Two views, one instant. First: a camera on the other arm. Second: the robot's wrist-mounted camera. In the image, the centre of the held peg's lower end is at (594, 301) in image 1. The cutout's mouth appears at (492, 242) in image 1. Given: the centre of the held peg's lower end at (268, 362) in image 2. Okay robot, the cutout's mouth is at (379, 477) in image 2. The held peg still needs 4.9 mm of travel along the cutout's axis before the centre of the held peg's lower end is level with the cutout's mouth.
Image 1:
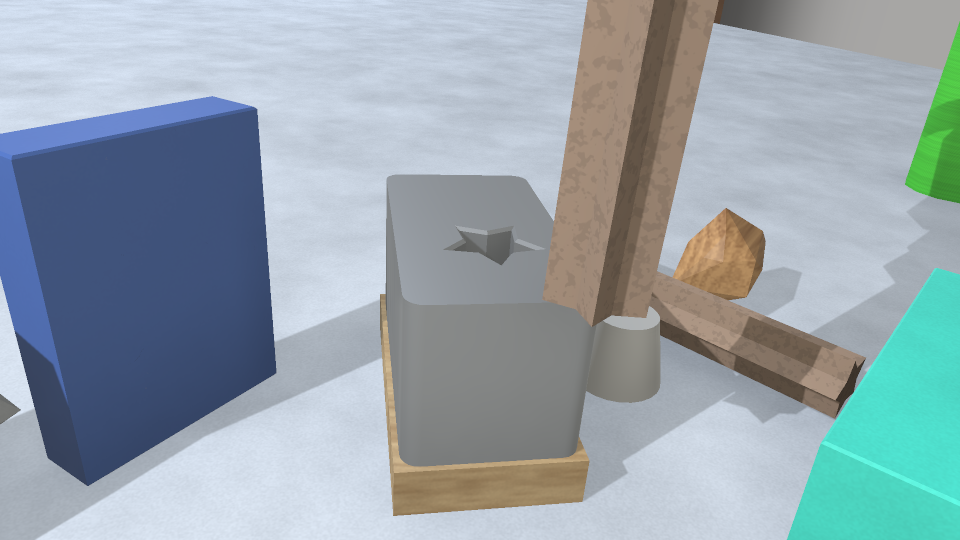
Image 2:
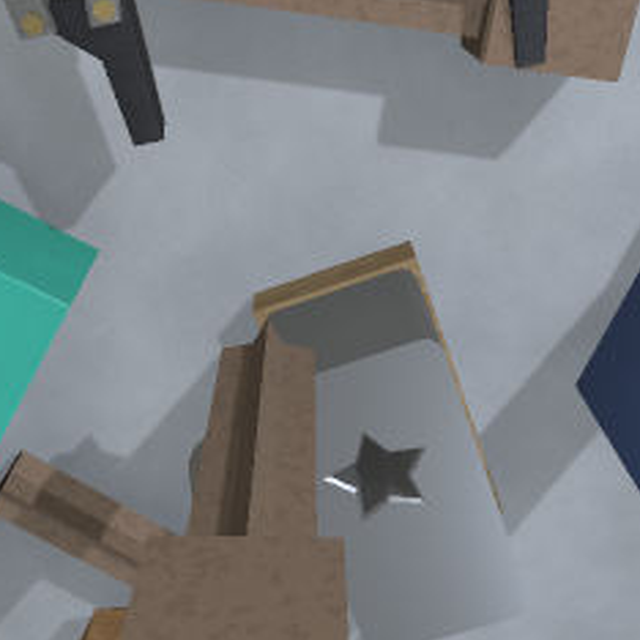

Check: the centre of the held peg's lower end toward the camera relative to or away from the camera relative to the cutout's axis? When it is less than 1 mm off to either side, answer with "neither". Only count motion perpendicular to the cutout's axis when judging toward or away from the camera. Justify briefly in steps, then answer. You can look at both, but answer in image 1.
Image 1: tip at (594, 301), cutout at (492, 242)
Image 2: tip at (268, 362), cutout at (379, 477)
Let g be the gap along the axis, d the offset away from image 1's camera, and s the offset to the right in image 1
s ≈ 23.3 mm
In image 1 it looks -9.8 mm out along the axis: 0.92 g + 0.4 d - 0.03 s = -9.8
In image 2 it looks -27.1 mm out along the axis: 0.57 g + 0.82 d - 0.09 s = -27.1
Solving: g = 4.8 mm, d = -33.8 mm
Answer: toward
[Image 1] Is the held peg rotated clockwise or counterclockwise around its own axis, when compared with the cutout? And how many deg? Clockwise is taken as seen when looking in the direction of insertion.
clockwise, 20°
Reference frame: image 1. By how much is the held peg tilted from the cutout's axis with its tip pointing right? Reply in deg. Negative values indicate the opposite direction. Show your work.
Tip at (594, 301)
50 mm back along its center line: (645, 31)
If it were straight, that would be at (636, 31)
The difference has a component of 8.9 px right
At about 6.22 px/mm, that's 8.9 / 6.22 = 1.4 mm
Its tail end leans asin(1.4 / 50) = 2° that way, so its tip points left
Answer: -2
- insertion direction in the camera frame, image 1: [-0.07, 0.90, 0.44]
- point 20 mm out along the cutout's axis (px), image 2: (389, 531)
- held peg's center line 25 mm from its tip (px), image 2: (262, 424)
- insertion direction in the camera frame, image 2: [0.00, -0.36, 0.93]
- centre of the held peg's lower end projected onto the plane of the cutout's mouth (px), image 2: (268, 352)
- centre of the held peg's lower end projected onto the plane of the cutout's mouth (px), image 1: (591, 323)
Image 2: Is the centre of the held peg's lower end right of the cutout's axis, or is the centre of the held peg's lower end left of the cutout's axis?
left
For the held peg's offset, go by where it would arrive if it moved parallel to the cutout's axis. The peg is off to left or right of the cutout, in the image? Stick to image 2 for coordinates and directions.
Left
